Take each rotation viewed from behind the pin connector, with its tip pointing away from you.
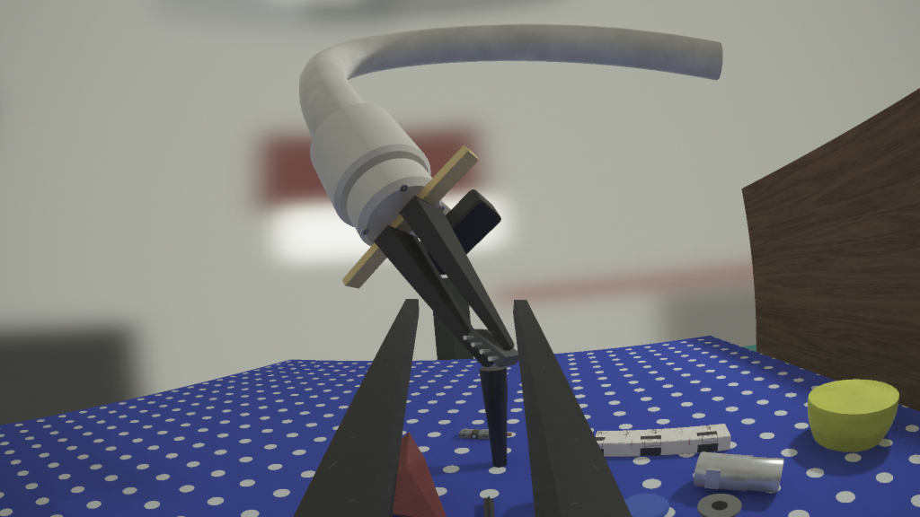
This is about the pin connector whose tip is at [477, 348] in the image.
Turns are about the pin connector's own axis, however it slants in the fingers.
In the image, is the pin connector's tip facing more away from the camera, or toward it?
Toward

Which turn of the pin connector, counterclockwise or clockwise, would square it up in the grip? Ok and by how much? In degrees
Counterclockwise, 15°
